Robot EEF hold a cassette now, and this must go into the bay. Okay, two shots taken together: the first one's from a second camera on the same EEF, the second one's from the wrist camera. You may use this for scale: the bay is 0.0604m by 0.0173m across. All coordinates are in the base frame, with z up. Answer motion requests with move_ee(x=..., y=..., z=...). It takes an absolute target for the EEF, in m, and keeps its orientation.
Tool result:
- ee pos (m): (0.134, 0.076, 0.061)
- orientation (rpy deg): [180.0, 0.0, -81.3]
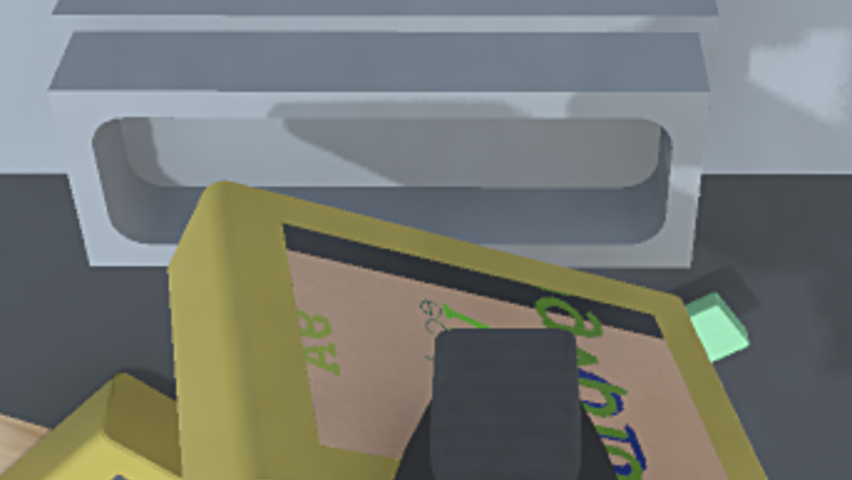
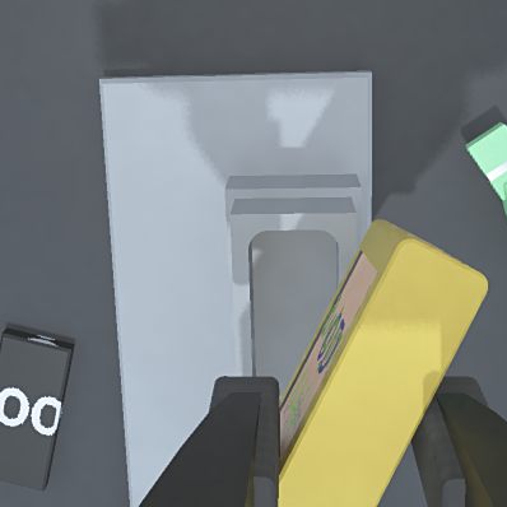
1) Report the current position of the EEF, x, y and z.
(0.134, 0.076, 0.061)

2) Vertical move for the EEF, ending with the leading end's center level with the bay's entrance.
move_ee(x=0.134, y=0.076, z=0.054)
